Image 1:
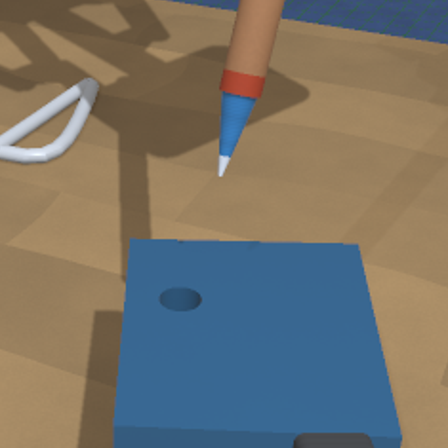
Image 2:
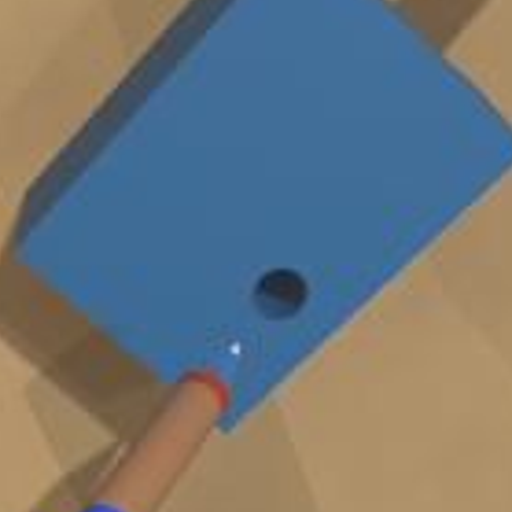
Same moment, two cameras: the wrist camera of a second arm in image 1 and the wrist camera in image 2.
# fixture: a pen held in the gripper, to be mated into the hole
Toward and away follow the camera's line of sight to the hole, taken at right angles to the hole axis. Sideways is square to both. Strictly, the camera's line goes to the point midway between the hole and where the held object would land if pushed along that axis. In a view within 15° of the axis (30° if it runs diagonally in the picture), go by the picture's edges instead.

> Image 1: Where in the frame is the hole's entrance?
(180, 299)
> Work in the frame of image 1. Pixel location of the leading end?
(220, 175)
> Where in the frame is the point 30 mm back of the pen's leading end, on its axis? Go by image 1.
(256, 25)
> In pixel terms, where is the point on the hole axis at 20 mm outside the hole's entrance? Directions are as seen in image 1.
(183, 218)
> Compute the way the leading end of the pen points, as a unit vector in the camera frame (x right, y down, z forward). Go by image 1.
[-0.18, 0.93, 0.31]
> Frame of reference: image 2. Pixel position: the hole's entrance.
(279, 294)
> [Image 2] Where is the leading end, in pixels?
(237, 346)
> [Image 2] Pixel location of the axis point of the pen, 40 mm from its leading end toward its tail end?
(149, 469)
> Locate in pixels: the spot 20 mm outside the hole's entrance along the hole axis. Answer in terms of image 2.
(290, 334)
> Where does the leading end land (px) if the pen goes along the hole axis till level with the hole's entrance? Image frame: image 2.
(227, 290)
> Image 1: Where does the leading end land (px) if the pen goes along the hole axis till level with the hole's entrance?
(213, 286)
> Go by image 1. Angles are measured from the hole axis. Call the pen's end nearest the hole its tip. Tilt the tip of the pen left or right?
Right
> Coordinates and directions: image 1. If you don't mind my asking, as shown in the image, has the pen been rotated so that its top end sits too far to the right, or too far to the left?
Its top end sits 10° too far to the right.
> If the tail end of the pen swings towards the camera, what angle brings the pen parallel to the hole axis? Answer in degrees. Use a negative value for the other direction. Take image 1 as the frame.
19
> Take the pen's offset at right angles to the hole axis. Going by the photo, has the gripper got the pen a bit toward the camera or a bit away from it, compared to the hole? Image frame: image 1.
A bit away from the camera, 5.4 mm.
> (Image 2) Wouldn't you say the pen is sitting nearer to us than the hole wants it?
Yes
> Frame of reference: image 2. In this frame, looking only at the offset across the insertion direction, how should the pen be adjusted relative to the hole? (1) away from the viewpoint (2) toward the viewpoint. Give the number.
1
